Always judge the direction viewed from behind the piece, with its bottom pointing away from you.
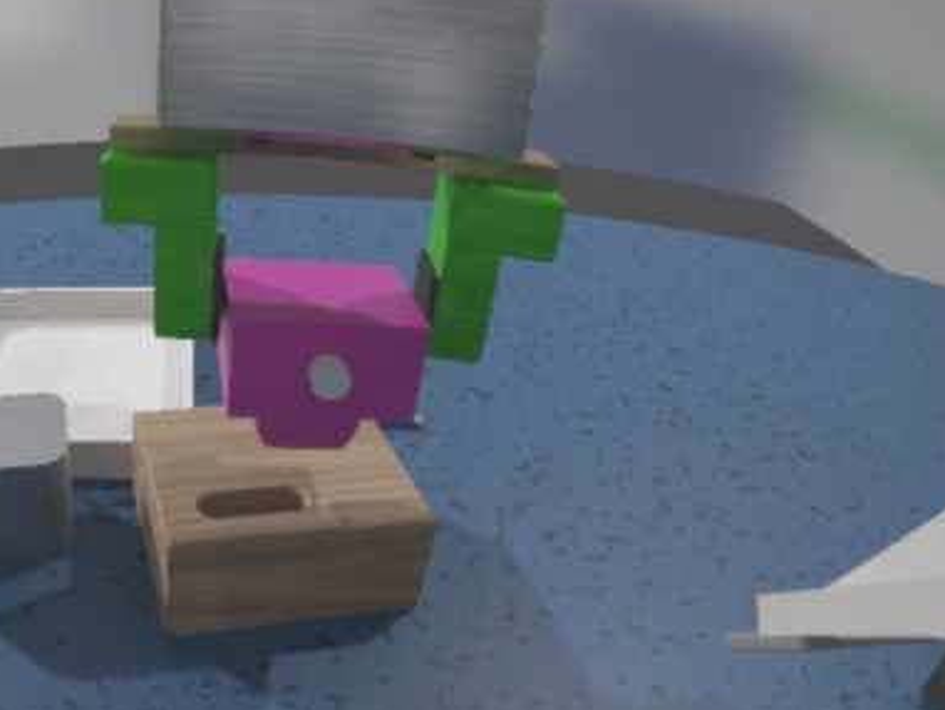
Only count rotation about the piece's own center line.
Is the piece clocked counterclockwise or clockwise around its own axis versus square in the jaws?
counterclockwise
